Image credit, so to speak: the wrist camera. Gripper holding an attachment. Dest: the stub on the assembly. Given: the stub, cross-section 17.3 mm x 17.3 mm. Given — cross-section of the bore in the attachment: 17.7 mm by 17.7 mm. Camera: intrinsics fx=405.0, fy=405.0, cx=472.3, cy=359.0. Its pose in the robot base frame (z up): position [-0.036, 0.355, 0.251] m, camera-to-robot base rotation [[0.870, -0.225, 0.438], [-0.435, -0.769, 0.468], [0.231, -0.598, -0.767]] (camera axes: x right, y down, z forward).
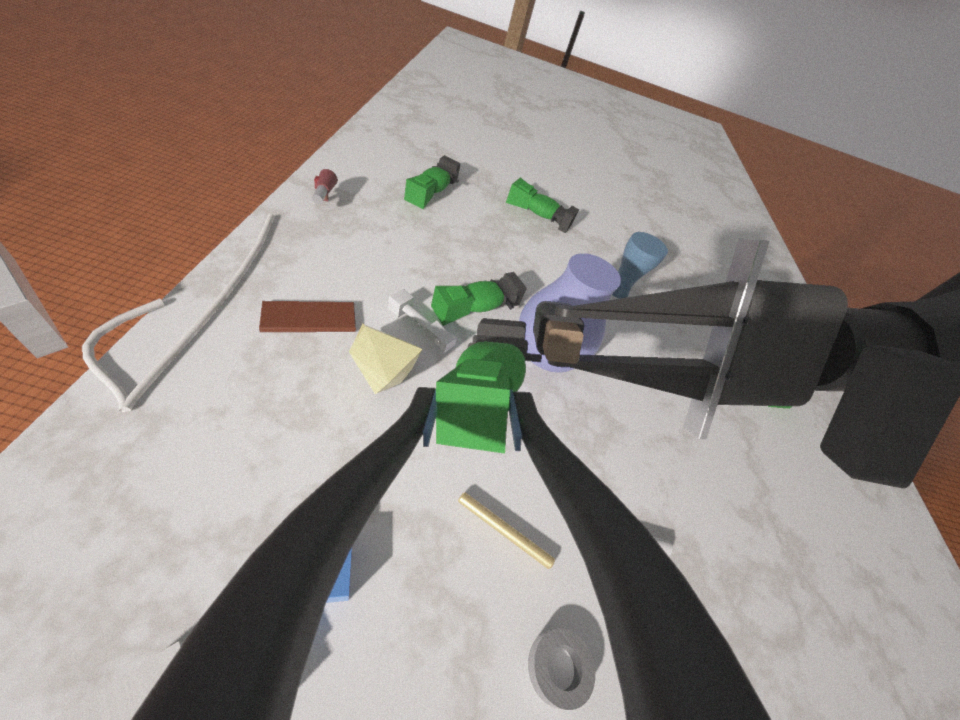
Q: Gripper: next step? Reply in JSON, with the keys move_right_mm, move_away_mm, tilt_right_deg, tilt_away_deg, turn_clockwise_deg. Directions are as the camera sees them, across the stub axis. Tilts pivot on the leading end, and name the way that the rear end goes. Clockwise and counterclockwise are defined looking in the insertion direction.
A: {"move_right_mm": 30.7, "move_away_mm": 9.1, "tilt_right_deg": 6, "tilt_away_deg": -2, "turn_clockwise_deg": 3}
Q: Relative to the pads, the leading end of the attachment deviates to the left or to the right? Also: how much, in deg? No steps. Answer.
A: Right, 10.0°
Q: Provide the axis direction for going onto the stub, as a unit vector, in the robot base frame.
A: [0.57, 0.65, -0.51]
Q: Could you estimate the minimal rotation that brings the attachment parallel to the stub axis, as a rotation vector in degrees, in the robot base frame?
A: [-2, 5, 4]
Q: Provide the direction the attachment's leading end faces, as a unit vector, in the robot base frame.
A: [0.65, 0.62, -0.44]
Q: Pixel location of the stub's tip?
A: [564, 346]
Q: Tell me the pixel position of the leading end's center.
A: [502, 341]
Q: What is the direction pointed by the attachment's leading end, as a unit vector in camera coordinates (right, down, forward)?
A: [0.20, -0.36, 0.91]
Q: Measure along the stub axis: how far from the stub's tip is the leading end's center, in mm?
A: 2.6 mm
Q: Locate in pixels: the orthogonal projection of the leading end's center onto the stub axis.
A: [564, 347]
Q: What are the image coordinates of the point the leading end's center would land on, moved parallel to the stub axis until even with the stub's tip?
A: [502, 339]
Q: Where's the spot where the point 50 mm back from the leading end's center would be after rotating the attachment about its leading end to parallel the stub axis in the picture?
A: [499, 375]
